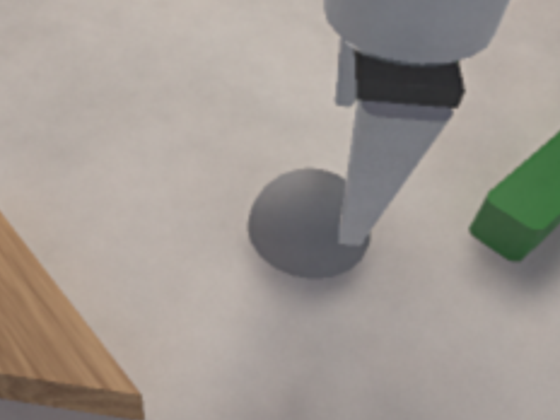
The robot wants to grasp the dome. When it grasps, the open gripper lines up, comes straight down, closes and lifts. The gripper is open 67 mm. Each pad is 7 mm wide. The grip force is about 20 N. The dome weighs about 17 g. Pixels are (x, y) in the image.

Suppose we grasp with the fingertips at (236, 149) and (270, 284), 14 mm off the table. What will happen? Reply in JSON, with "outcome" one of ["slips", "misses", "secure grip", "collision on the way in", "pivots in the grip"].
{"outcome": "misses"}
